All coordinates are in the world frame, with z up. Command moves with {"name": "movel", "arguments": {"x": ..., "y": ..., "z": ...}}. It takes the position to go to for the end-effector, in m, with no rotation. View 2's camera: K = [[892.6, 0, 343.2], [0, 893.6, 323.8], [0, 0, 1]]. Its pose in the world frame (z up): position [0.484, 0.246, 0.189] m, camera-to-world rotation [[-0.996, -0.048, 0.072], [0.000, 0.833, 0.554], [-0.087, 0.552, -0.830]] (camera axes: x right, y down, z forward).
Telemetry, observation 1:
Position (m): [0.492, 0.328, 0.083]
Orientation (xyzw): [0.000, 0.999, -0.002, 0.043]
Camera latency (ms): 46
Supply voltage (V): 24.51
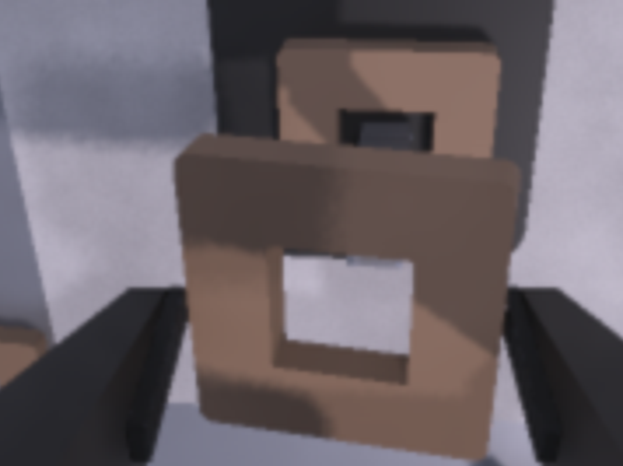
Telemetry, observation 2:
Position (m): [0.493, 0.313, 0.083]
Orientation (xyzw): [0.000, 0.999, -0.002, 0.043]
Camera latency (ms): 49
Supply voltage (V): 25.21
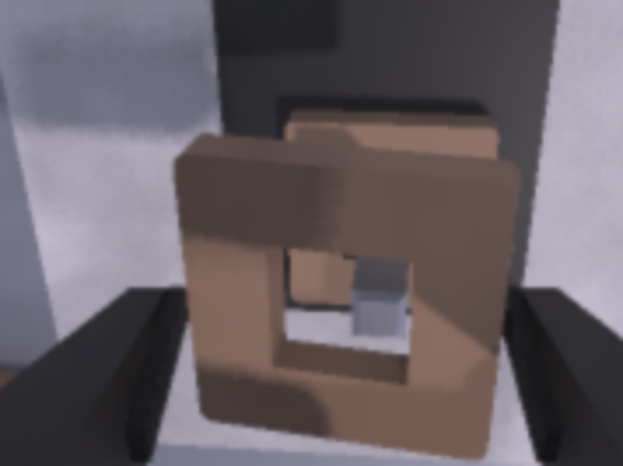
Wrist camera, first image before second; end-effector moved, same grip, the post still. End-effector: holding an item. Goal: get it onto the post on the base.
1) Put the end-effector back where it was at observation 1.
{"name": "movel", "arguments": {"x": 0.492, "y": 0.328, "z": 0.083}}
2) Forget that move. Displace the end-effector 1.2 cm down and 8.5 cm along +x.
{"name": "movel", "arguments": {"x": 0.578, "y": 0.313, "z": 0.071}}
